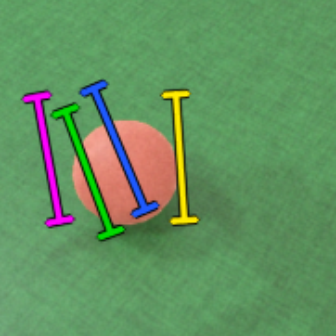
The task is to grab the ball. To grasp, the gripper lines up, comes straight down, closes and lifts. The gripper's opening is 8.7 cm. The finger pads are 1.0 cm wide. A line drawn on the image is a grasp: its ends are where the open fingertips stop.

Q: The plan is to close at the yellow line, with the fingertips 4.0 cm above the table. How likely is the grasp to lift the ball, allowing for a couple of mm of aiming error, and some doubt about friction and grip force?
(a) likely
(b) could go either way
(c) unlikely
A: c
